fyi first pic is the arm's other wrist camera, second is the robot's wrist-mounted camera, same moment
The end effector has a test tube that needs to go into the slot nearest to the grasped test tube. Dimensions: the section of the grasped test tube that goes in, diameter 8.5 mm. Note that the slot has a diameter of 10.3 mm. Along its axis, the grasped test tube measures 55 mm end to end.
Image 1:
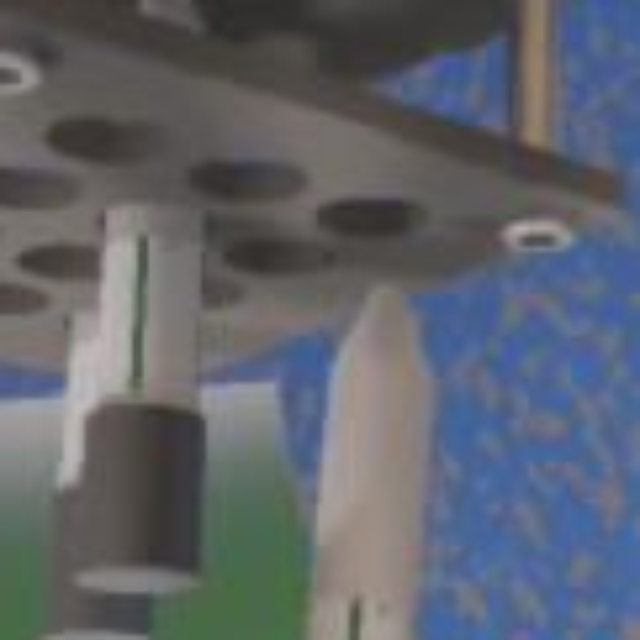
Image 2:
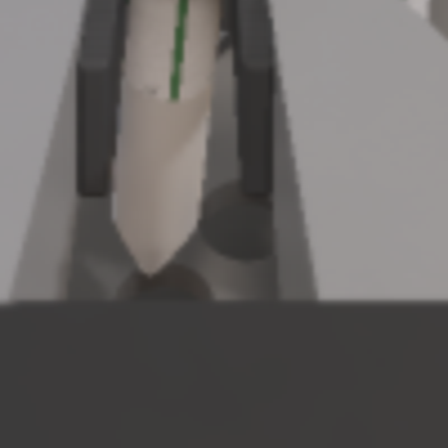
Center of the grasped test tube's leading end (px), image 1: [388, 287]
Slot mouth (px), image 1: [373, 217]
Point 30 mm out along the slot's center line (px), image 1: [371, 567]
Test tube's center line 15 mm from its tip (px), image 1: [375, 460]
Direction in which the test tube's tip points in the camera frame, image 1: [0.07, -0.89, 0.44]
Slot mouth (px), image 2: [163, 306]
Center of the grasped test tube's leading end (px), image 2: [150, 265]
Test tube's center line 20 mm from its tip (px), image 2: [164, 118]
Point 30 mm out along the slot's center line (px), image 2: [162, 84]
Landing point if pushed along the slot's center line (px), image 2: [150, 310]
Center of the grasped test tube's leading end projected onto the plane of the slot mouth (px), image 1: [388, 215]
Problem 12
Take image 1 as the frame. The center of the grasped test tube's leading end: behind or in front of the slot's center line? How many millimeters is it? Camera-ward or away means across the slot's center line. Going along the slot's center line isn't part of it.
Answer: In front, 0.5 mm
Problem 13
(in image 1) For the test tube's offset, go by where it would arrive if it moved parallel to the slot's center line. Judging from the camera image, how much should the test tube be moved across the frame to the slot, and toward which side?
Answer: 1.3 mm toward the left
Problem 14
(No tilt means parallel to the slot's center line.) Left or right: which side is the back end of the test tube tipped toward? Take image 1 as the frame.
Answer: Left
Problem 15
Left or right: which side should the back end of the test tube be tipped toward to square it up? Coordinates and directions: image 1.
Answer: Right
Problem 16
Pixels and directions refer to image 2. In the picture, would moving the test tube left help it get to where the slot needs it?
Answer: No
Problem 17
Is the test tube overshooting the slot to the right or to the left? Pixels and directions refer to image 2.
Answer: left
